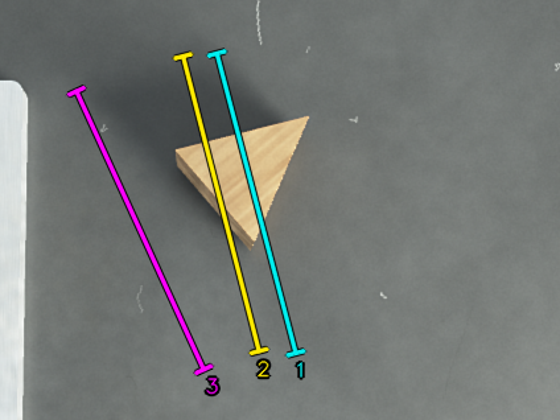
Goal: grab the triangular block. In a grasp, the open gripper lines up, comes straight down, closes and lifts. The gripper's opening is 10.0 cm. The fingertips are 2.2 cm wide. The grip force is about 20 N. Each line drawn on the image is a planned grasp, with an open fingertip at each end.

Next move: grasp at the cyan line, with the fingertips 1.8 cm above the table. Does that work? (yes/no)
yes
